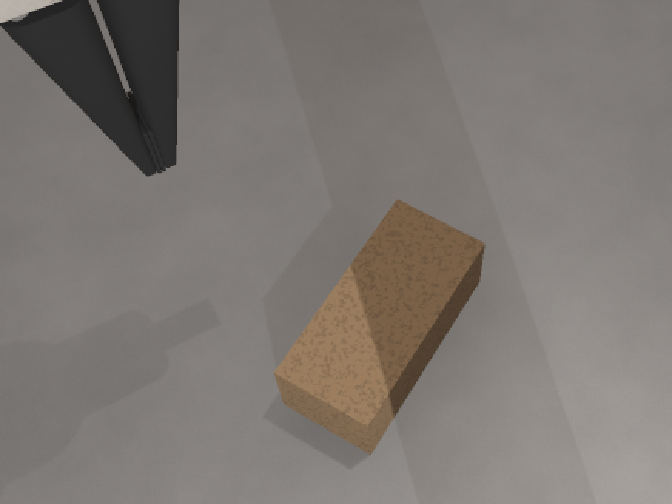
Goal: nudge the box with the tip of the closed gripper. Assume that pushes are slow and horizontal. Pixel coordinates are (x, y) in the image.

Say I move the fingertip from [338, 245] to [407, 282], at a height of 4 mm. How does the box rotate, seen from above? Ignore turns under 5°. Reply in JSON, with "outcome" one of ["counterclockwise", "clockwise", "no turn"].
{"outcome": "clockwise"}
